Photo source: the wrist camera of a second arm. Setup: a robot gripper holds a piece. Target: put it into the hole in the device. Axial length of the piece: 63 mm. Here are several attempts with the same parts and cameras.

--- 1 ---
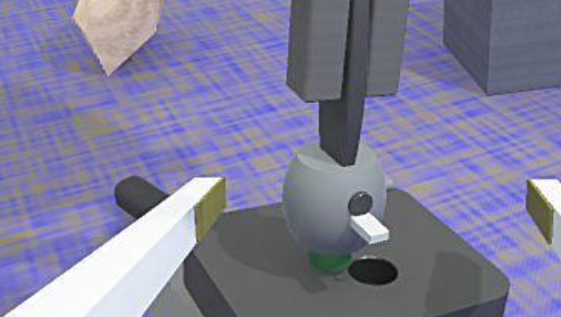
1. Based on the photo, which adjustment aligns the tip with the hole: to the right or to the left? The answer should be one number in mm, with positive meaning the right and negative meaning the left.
10.1

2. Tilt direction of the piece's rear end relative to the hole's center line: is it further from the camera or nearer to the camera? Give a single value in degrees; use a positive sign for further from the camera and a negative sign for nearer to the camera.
-1

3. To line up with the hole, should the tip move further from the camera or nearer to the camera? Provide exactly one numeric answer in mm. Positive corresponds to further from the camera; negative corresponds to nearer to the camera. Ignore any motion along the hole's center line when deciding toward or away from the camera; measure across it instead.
0.4
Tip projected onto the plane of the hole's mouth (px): (329, 266)
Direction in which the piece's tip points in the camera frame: [-0.09, 0.87, 0.48]

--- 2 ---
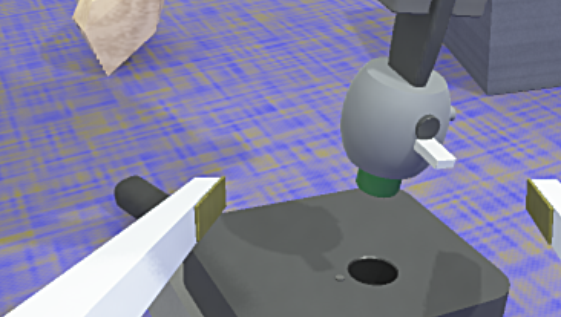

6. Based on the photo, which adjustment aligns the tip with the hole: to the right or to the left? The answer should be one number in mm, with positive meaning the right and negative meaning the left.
1.4

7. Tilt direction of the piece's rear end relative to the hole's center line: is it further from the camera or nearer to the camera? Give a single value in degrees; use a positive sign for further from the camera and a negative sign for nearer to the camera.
-3

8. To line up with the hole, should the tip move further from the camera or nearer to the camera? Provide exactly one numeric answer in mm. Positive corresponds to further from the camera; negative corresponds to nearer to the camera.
-2.4
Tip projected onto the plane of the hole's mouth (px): (367, 264)
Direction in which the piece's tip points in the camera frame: [-0.23, 0.83, 0.51]

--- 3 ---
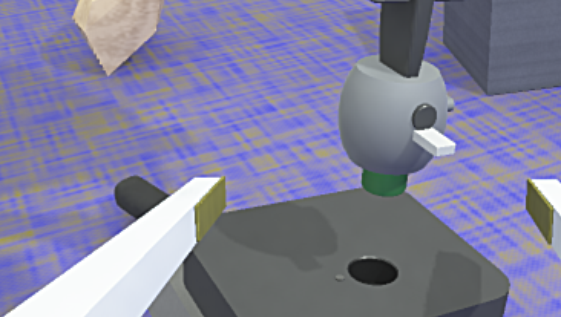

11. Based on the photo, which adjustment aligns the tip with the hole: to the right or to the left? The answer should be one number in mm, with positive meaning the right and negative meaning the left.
0.0

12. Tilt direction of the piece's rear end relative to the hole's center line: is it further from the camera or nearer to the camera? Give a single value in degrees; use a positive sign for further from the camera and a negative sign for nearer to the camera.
0

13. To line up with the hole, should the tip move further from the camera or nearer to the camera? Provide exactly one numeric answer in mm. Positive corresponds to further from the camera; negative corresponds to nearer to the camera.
0.0
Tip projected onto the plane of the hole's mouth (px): (373, 270)
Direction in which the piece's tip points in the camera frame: [-0.11, 0.87, 0.47]

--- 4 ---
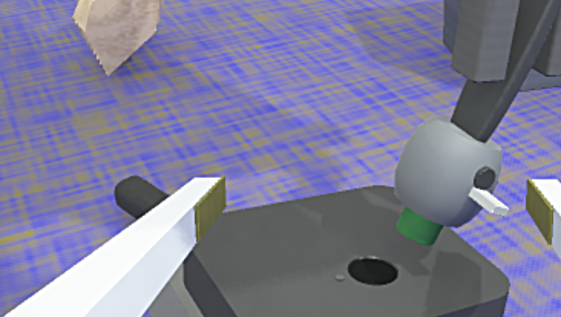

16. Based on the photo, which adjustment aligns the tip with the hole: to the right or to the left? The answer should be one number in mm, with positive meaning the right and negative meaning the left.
-8.4

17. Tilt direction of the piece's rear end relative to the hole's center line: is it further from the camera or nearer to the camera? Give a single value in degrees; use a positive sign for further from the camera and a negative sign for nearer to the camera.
12

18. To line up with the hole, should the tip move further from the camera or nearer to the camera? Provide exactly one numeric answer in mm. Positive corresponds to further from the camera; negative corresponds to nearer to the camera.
-5.7
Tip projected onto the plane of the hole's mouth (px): (410, 262)
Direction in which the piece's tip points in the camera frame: [-0.43, 0.86, 0.27]

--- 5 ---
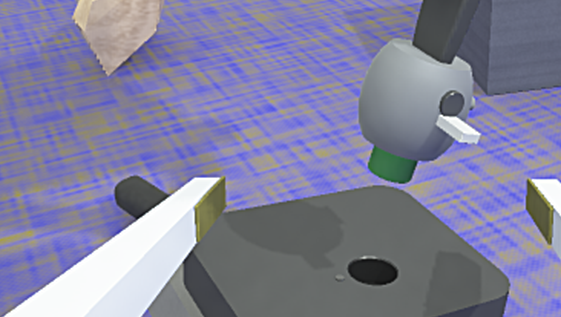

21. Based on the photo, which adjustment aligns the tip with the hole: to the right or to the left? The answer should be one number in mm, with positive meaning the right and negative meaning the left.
-0.8

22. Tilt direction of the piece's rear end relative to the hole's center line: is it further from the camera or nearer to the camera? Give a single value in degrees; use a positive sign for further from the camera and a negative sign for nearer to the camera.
6

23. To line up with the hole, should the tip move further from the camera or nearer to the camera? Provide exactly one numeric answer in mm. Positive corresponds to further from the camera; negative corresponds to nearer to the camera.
1.5
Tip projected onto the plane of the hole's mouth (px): (376, 274)
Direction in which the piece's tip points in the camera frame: [-0.31, 0.87, 0.37]

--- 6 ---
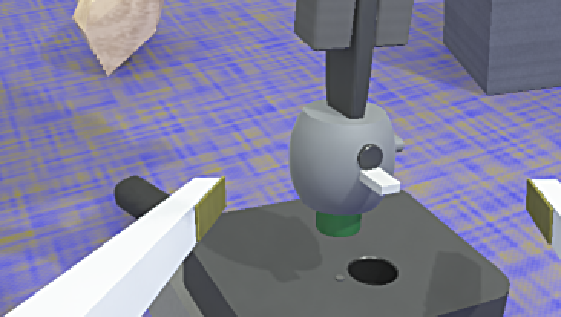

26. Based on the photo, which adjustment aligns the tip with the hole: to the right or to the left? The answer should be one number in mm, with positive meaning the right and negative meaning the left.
8.9

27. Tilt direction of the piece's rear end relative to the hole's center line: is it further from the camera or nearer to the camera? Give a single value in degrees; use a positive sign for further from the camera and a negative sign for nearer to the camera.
3

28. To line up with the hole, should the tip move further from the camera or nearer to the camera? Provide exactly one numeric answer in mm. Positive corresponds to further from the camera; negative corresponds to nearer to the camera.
2.9
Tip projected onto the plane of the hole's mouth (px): (333, 273)
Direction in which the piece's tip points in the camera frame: [-0.08, 0.90, 0.42]
